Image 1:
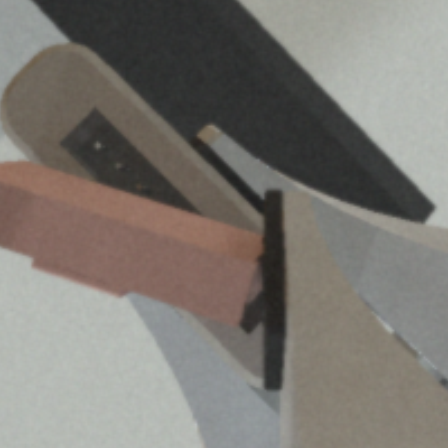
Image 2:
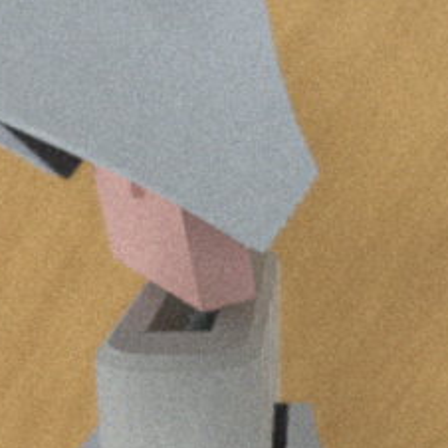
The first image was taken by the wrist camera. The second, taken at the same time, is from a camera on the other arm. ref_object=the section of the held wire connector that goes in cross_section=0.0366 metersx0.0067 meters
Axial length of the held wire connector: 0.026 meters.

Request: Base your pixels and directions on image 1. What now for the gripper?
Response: Swing the held wire connector's rear end 4.5 deg to the right and 8.3 deg toward the top of the picture, pivoting on its leading end. Roll it 27.1 deg clockwise, as seen from its rear end. Shift the held wire connector 4 mm to the right and 1 mm toward the top of the picture. Then slide it straight in.

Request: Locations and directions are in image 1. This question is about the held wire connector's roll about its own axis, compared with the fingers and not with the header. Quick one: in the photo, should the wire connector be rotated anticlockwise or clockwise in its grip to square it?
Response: It should be rotated anticlockwise in its grip.

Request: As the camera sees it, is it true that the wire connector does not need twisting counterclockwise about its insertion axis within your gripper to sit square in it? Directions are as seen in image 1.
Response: No
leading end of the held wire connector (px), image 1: (141, 222)
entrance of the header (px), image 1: (169, 218)
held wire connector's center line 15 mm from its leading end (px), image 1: (111, 233)
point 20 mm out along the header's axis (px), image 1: (145, 207)
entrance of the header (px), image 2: (198, 289)
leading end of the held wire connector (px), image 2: (176, 276)
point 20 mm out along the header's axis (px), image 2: (193, 126)
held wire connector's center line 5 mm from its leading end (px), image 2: (168, 238)
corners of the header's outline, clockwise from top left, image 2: (189, 257), (239, 257), (211, 332), (145, 331)
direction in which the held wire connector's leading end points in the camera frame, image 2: [0.17, 0.93, 0.34]
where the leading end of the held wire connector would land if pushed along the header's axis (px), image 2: (176, 285)
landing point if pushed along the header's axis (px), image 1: (142, 223)

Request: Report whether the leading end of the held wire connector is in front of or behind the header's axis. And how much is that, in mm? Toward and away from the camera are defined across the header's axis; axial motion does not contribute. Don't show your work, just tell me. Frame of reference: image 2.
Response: 3 mm behind

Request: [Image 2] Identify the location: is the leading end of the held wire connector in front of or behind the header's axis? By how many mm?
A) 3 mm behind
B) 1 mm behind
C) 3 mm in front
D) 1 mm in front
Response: A
